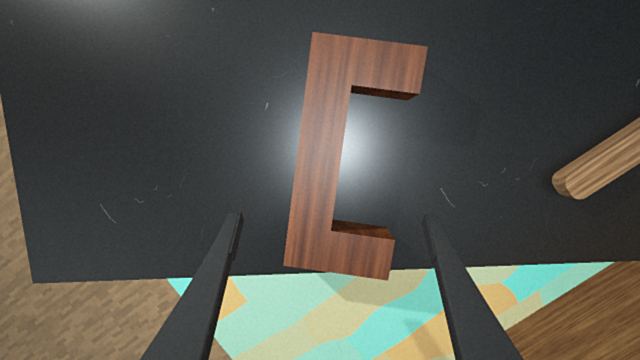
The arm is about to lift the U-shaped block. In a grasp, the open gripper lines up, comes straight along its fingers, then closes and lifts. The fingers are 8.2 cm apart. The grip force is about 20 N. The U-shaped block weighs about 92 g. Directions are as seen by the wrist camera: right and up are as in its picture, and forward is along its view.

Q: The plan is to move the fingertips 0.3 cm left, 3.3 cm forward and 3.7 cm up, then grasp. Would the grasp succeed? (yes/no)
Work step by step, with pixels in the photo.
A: Open fingertips: (252, 144) and (398, 144)
Their height above the table: 3.1 cm
Way in: clear.
Between the pads: nothing. They close 0.1 cm short of it.
Answer: no
